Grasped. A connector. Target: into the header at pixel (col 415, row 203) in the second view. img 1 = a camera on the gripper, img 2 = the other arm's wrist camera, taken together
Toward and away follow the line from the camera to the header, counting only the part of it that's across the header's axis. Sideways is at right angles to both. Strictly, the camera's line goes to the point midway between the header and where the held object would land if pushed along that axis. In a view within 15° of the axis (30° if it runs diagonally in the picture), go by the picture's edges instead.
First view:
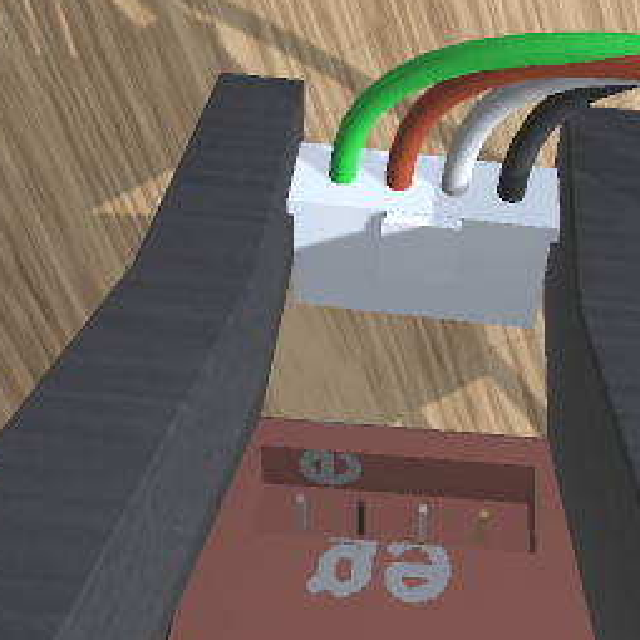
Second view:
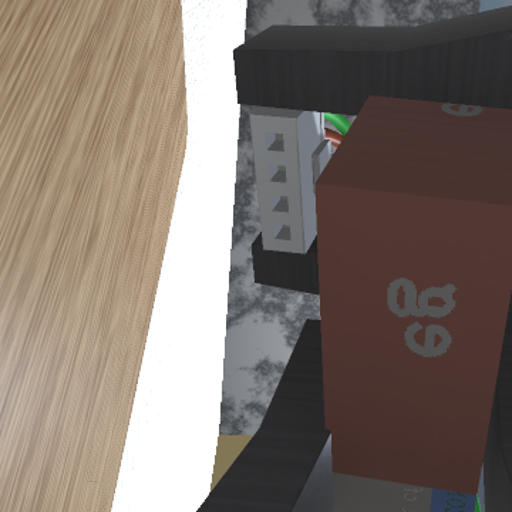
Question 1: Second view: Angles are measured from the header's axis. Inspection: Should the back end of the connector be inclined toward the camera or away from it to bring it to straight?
The back end should be inclined 2° toward the camera.
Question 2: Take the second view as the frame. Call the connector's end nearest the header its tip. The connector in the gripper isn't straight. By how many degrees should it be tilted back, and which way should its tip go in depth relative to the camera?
2°, tip away from the camera
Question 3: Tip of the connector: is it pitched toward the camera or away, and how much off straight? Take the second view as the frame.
Toward, 2°
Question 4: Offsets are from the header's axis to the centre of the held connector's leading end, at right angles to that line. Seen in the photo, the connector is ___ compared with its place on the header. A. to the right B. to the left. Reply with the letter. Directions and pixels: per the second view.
B
